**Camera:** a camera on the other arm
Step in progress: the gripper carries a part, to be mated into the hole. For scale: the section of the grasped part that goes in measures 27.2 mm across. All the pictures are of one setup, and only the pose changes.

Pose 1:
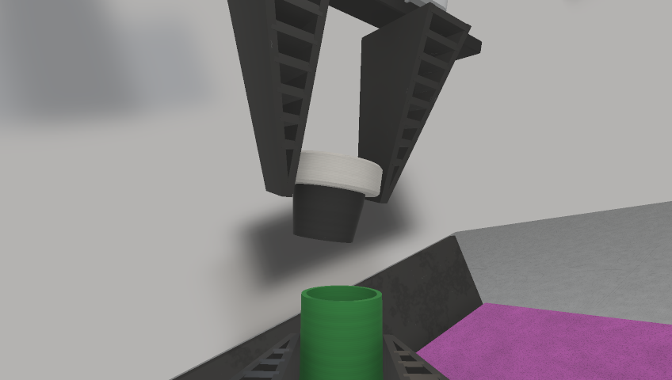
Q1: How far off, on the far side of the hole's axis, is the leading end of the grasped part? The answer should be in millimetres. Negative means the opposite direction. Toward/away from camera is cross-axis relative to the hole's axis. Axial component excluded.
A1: -5.5
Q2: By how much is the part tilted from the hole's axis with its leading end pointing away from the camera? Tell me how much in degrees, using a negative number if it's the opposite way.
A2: 2
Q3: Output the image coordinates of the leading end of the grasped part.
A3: (322, 237)
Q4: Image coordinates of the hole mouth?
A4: (341, 292)
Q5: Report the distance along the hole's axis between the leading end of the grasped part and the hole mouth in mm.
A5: 21.2 mm

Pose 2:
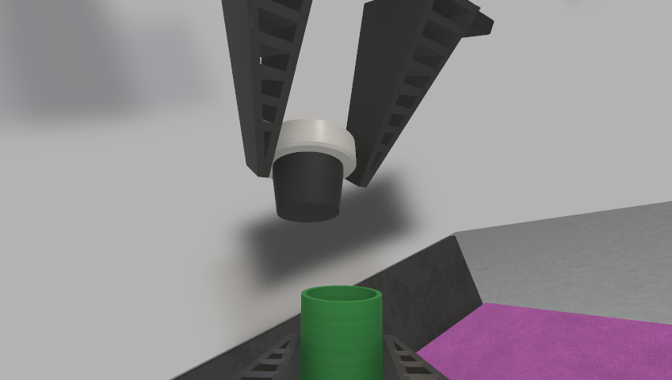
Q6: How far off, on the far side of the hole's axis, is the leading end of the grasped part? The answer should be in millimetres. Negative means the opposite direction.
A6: -9.5
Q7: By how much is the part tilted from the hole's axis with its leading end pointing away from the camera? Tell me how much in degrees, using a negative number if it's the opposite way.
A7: -15
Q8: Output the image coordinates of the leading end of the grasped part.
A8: (308, 213)
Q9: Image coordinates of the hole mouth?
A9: (341, 292)
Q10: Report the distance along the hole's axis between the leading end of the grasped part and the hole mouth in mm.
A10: 30.2 mm

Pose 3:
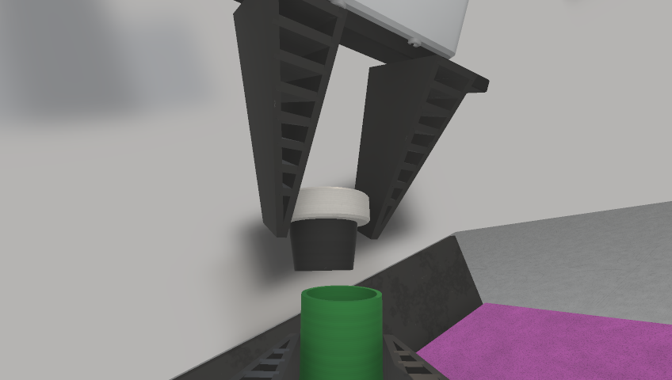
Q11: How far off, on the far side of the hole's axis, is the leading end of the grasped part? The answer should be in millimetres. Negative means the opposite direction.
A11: 0.2
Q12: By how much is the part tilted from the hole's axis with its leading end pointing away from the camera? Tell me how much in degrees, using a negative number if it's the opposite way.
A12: -7
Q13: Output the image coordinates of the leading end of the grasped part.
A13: (323, 270)
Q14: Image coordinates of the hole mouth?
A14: (341, 292)
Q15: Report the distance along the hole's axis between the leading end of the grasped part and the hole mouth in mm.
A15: 8.3 mm
